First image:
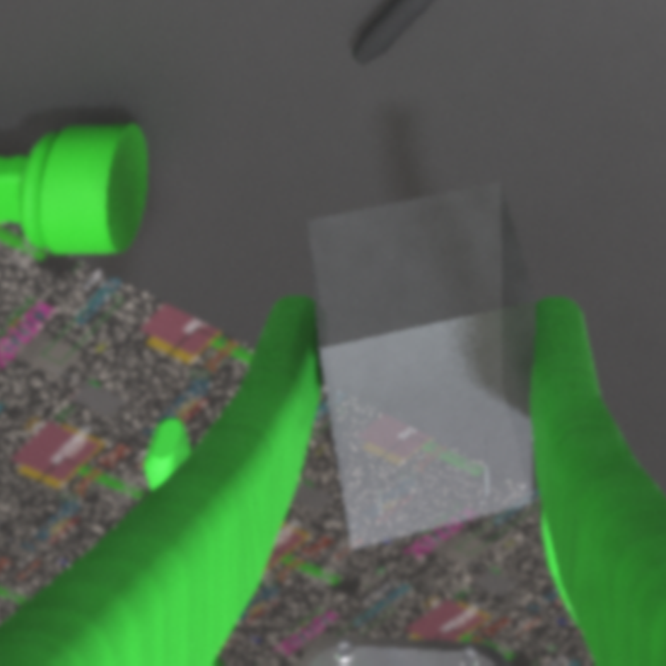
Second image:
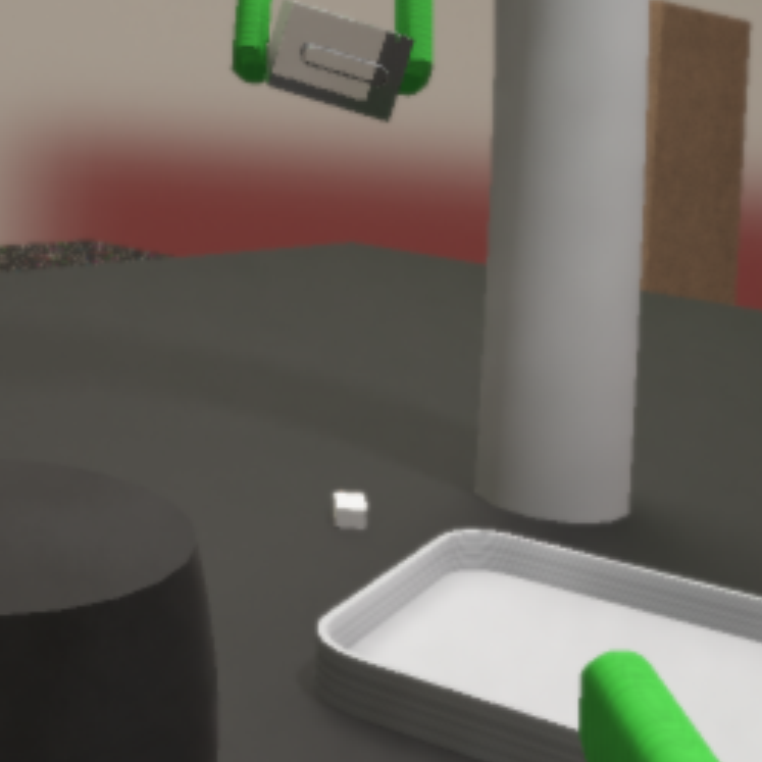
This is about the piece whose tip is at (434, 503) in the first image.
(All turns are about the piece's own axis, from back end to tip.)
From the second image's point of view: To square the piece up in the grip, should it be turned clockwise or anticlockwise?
Anticlockwise
